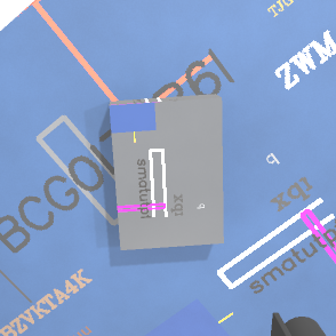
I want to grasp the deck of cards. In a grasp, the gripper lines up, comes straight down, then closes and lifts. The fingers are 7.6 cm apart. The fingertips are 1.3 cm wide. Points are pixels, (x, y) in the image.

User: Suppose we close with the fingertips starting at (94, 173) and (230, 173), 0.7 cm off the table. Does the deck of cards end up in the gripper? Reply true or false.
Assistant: true
